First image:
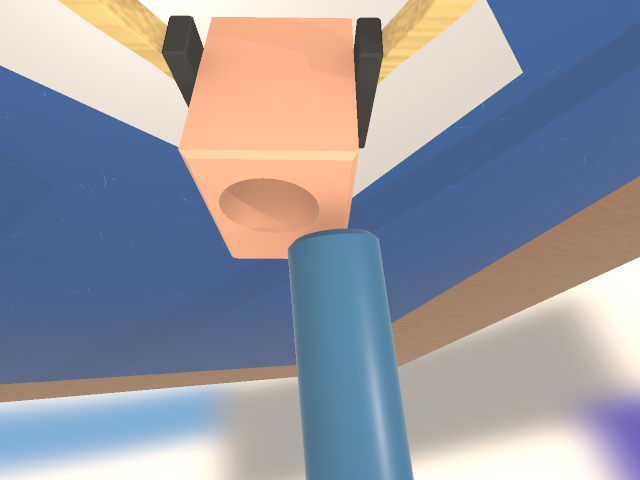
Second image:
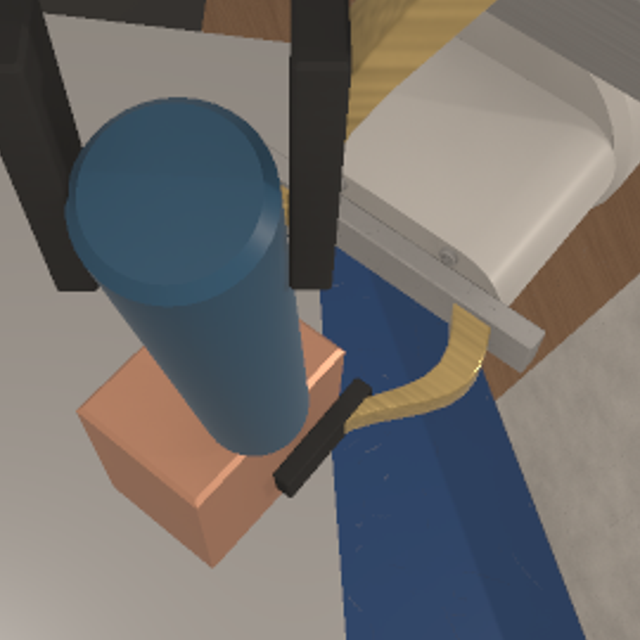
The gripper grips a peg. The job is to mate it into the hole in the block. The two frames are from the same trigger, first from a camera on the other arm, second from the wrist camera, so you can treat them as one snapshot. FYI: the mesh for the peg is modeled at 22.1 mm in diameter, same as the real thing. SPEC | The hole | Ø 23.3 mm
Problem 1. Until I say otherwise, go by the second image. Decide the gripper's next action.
Tilt the peg's tail end 5.1 degrees right and 13.7 degrees to the far side, pivoting on its leading end. Shift the peg 6.0 mm left and 14.8 mm to the far side. Then push it straight in.
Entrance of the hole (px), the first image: (269, 208)
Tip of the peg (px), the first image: (332, 239)
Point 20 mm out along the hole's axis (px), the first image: (262, 289)
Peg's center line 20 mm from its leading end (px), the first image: (341, 324)
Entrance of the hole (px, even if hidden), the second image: (221, 356)
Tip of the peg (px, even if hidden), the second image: (255, 404)
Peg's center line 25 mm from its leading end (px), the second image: (241, 370)
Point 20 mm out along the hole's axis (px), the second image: (214, 301)
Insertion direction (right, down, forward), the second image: [0.00, 0.34, 0.94]
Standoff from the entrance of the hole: 5.0 mm
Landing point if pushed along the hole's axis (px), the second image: (255, 415)
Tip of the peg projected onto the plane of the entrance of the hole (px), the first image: (332, 222)
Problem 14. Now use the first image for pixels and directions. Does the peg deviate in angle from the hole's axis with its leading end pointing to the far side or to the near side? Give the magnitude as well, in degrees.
Near side, 12.9 degrees
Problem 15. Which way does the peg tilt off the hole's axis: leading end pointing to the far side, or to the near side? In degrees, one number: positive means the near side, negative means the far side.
12.9
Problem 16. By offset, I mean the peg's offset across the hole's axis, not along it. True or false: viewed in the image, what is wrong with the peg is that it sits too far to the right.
True
